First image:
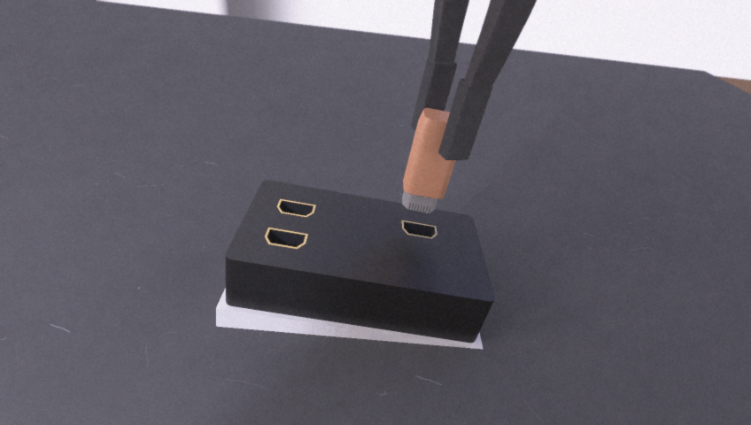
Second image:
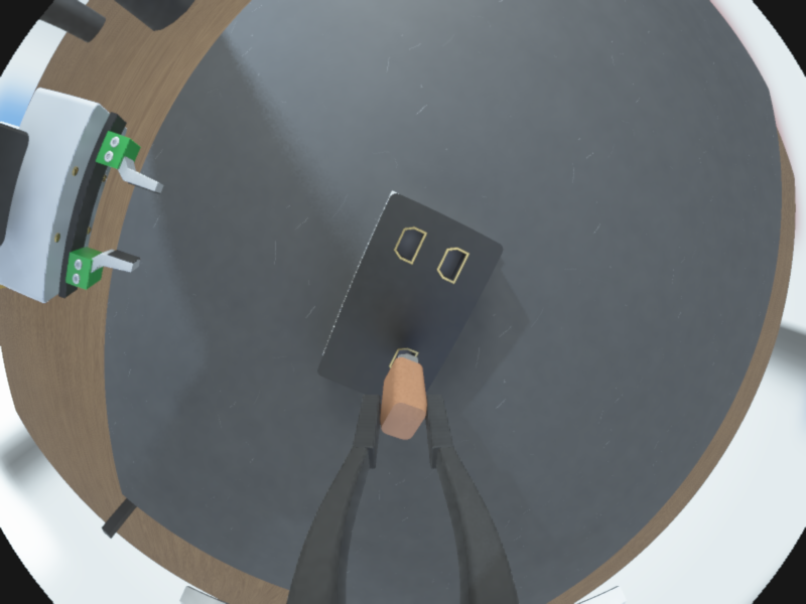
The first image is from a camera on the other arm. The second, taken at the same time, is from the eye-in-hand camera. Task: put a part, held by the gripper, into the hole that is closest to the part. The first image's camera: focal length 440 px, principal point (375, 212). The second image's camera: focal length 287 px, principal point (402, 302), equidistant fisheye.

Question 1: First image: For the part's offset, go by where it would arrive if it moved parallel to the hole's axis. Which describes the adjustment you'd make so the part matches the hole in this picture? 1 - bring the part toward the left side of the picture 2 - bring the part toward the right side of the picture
2
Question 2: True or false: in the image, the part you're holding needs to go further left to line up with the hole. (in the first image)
False
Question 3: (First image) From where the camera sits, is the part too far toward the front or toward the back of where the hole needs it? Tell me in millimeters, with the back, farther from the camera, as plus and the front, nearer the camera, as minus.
-3.0 mm
